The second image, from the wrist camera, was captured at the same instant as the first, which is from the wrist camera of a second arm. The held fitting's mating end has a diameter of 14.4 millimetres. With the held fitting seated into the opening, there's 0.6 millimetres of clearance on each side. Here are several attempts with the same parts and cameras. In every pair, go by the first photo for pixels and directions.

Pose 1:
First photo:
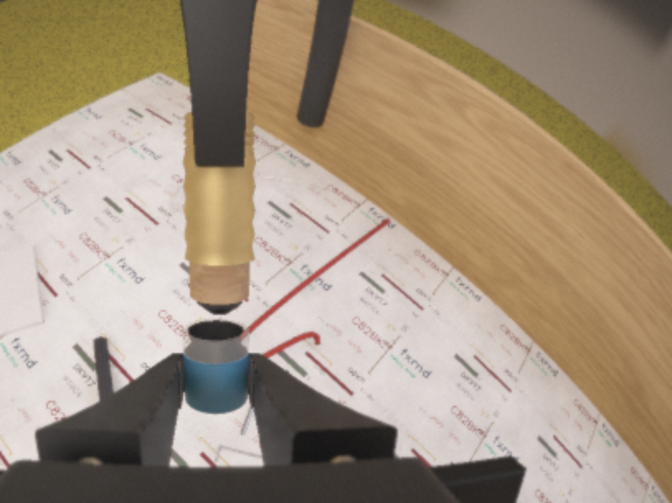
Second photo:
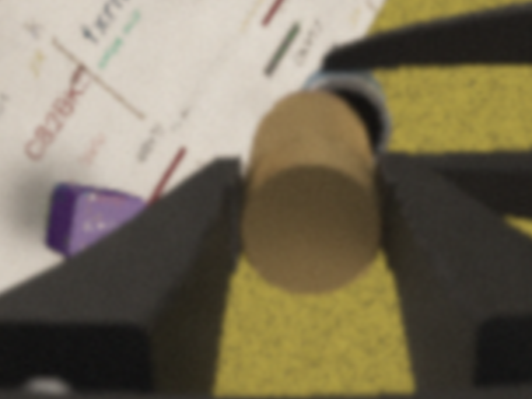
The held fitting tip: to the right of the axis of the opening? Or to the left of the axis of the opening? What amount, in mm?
1.3 mm right
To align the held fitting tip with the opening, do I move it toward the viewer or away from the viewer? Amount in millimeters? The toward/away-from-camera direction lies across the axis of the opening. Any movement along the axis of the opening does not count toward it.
6.6 mm toward
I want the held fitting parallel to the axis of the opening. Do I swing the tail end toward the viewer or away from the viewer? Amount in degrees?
2° away
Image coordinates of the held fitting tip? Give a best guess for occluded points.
(219, 311)
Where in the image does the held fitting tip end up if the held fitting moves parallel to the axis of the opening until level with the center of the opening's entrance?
(219, 322)
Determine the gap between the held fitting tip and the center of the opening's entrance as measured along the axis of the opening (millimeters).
3.5

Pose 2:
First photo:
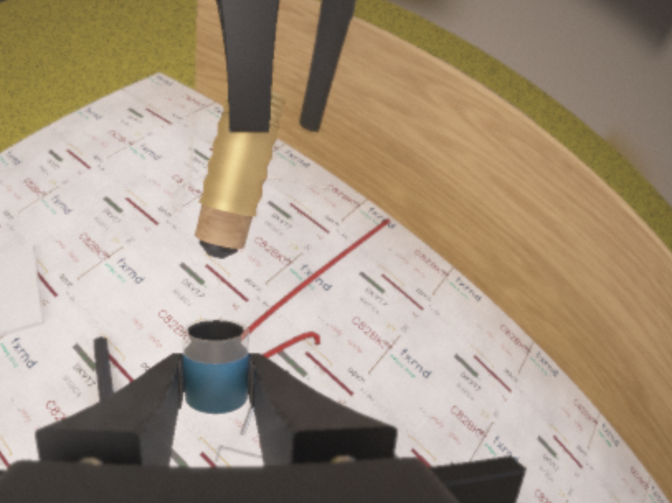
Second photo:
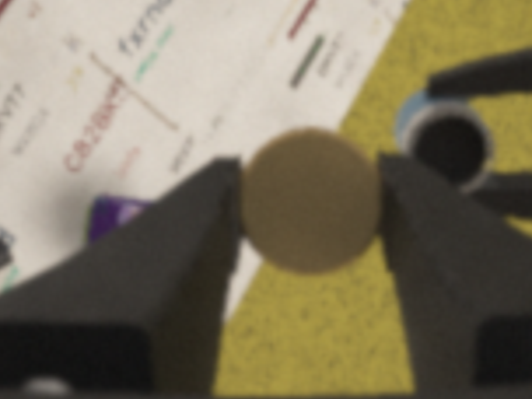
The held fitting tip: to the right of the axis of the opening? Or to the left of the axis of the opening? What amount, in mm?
0.2 mm right
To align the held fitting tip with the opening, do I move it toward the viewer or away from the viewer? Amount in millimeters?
30.9 mm toward
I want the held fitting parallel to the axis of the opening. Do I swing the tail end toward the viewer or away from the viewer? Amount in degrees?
1° away
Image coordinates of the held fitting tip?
(215, 256)
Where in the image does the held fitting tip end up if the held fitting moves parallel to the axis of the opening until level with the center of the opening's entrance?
(216, 299)
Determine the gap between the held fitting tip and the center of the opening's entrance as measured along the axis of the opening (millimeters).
16.5

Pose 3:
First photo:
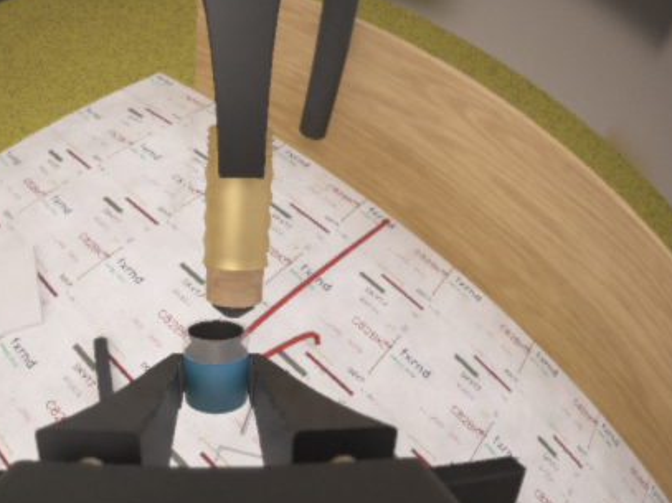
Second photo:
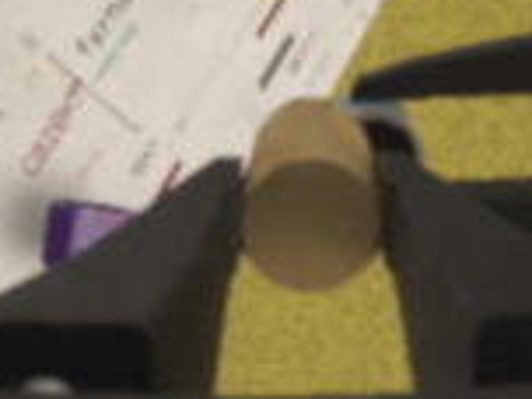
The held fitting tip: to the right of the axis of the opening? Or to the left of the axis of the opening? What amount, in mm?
5.5 mm right
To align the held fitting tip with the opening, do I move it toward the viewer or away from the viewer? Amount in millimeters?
12.8 mm toward
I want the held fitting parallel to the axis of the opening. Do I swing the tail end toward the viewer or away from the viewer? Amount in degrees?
0°
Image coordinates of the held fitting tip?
(233, 315)
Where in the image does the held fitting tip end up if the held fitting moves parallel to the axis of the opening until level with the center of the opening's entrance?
(233, 315)
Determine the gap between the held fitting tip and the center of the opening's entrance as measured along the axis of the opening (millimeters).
0.3

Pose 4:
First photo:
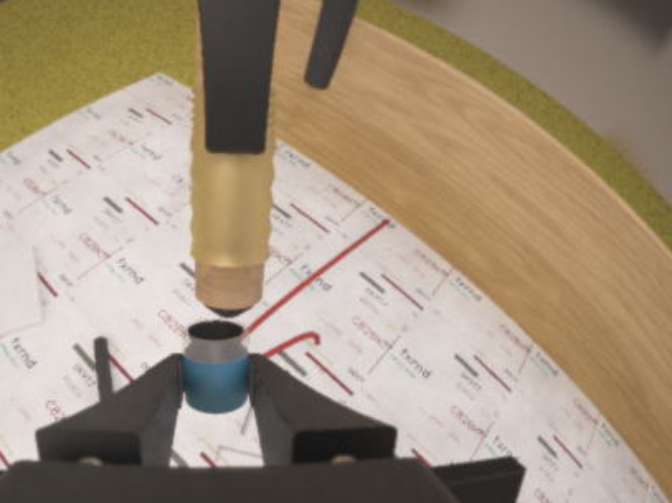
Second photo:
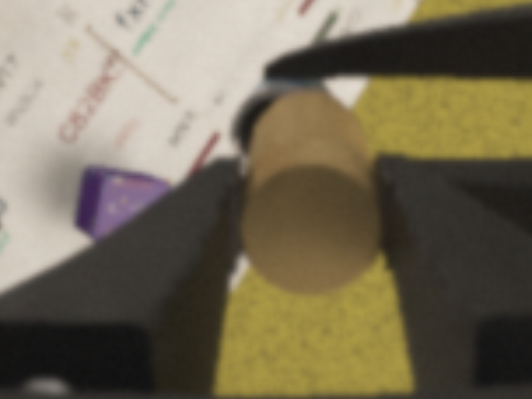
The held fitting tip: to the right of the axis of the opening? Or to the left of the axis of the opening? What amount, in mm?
3.7 mm right
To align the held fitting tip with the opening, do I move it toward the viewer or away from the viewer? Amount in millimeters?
8.0 mm away
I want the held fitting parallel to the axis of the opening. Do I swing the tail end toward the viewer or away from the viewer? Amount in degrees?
7° away
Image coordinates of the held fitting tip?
(228, 313)
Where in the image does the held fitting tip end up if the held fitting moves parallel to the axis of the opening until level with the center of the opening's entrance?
(228, 339)
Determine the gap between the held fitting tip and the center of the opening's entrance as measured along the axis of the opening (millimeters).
8.0

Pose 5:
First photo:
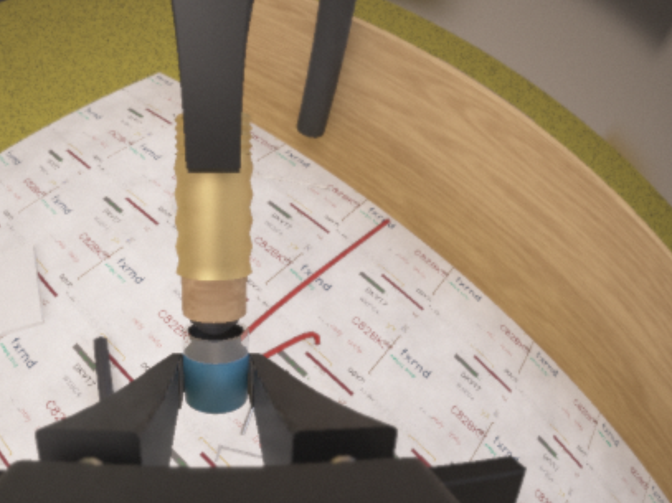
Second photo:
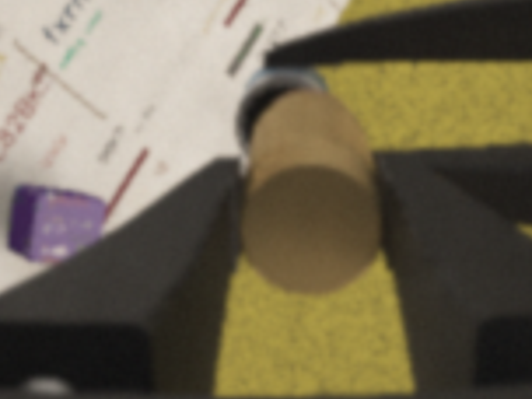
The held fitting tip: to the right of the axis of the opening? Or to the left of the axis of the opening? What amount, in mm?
0.3 mm left
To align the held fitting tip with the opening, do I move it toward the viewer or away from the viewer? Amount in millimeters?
4.9 mm away
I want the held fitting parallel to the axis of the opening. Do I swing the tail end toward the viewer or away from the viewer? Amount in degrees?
0°
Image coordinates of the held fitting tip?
(214, 330)
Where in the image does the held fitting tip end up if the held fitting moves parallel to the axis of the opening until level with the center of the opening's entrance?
(214, 335)
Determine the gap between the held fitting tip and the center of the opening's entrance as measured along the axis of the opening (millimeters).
1.7

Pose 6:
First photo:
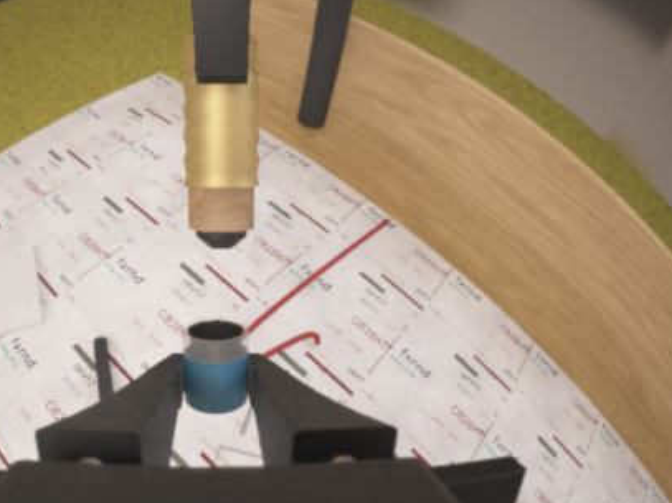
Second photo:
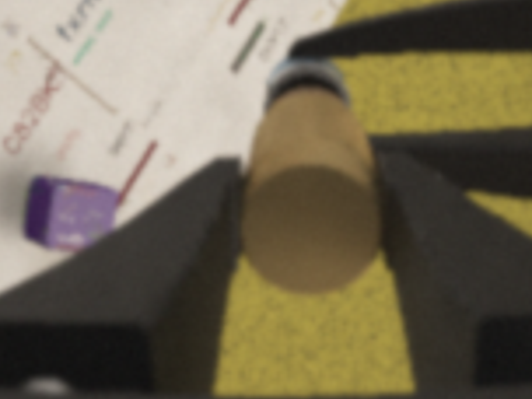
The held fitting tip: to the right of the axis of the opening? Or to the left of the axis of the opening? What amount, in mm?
1.8 mm right
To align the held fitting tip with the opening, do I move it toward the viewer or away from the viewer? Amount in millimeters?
0.0 mm
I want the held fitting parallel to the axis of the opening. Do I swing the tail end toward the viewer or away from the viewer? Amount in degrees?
1° toward
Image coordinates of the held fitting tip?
(221, 247)
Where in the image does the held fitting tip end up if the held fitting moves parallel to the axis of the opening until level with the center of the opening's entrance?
(221, 329)
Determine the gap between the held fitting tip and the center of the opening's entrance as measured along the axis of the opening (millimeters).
25.1
